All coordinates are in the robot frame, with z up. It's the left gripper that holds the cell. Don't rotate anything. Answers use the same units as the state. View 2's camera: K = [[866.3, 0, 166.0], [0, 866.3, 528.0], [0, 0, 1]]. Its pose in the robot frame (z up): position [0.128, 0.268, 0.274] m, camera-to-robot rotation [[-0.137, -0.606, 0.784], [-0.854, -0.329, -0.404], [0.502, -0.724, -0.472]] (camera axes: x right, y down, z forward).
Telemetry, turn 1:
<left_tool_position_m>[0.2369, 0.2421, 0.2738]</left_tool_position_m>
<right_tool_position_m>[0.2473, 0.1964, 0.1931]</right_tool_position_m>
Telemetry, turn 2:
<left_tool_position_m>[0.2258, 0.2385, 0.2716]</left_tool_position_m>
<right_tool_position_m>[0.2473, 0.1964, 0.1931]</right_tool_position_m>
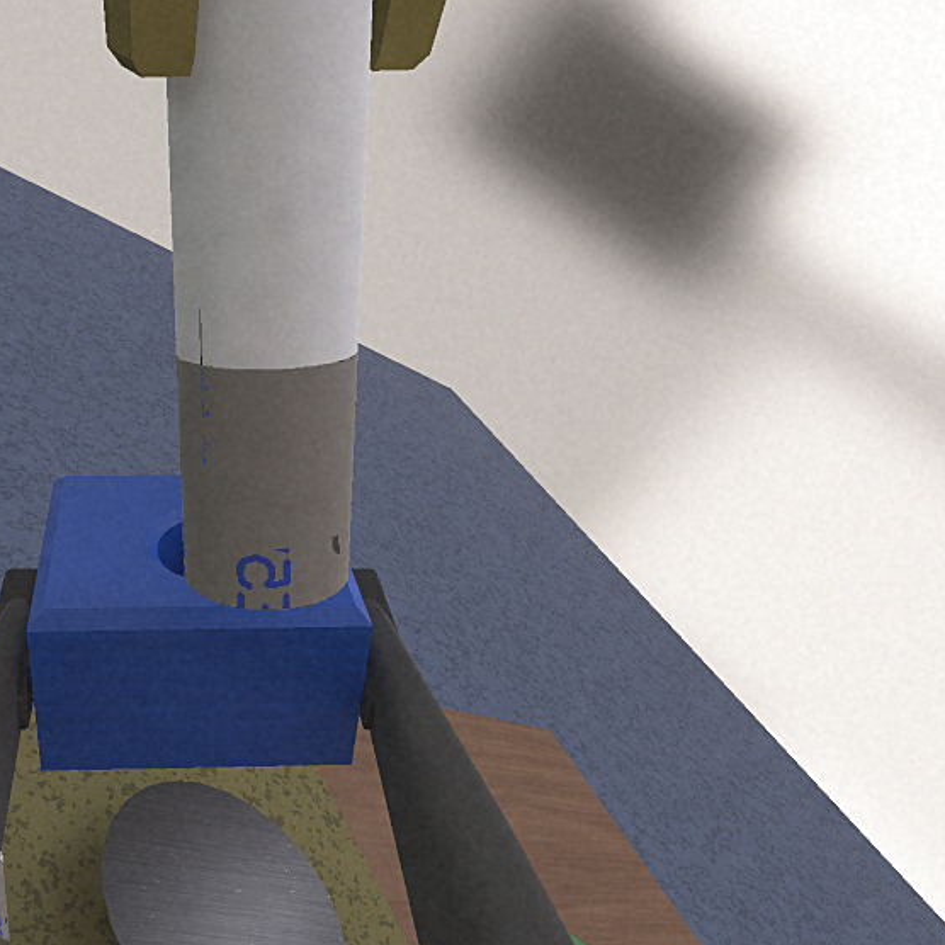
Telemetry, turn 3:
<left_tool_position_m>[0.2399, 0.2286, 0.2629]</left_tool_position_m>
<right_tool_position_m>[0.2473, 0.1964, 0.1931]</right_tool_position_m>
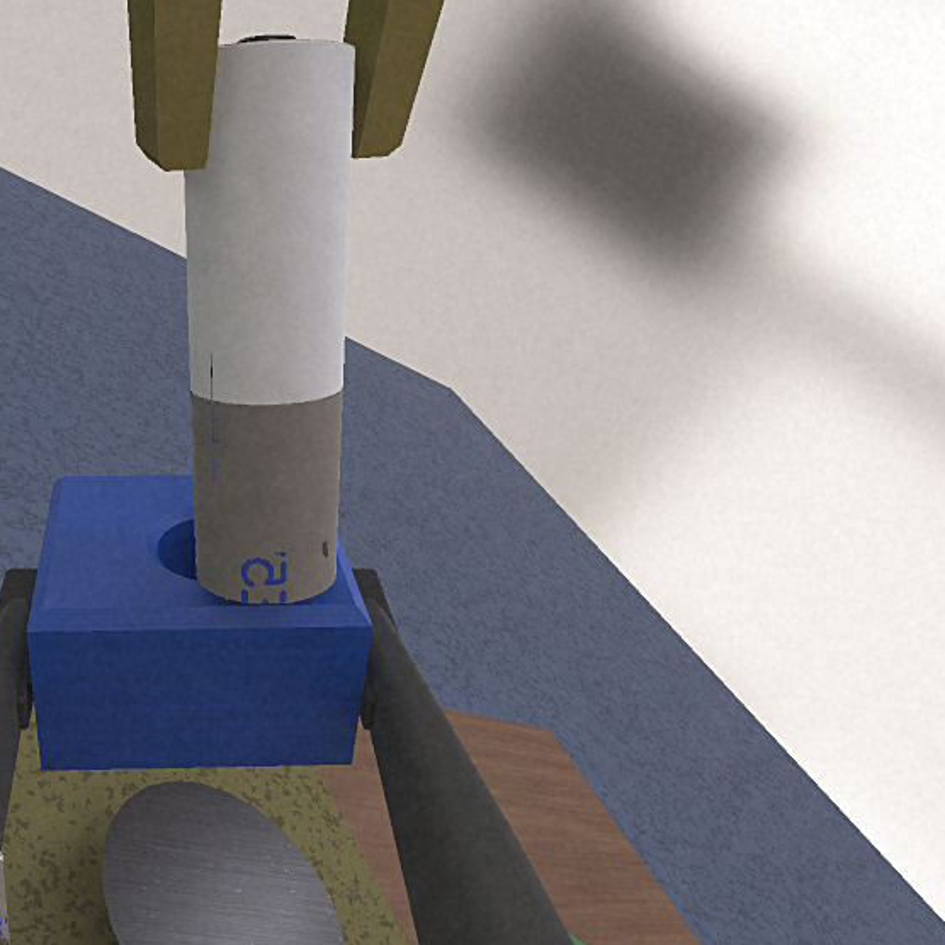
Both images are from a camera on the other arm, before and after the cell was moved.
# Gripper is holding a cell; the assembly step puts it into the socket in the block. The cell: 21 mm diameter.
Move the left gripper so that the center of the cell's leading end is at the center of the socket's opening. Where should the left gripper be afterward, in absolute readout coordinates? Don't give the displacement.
[0.2528, 0.2304, 0.2583]
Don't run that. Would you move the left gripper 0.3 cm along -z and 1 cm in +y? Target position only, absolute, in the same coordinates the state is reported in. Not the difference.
[0.2399, 0.2386, 0.2599]
